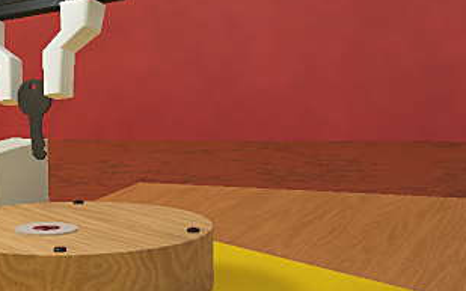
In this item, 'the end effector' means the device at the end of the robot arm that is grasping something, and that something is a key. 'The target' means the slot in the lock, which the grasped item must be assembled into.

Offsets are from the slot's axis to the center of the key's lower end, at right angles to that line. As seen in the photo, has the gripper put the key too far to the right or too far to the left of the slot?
It has put it too far to the left.

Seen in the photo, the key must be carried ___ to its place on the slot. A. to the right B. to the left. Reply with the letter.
A

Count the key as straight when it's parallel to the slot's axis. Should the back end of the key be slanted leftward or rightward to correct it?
It should be slanted rightward.
